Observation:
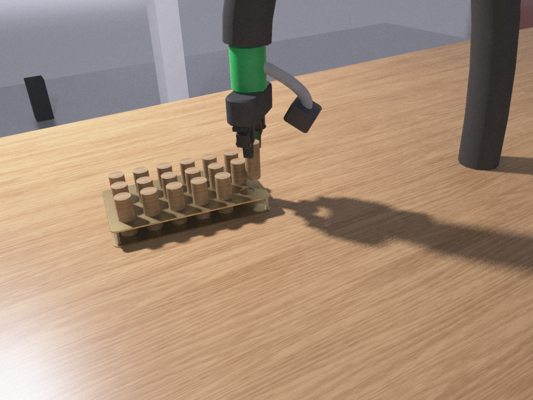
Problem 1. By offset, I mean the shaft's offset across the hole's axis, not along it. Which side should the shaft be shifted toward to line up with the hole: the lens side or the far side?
the lens side

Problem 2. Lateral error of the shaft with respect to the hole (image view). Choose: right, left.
Right

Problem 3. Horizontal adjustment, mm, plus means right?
-9.5 mm

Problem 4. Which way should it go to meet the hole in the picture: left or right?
Left
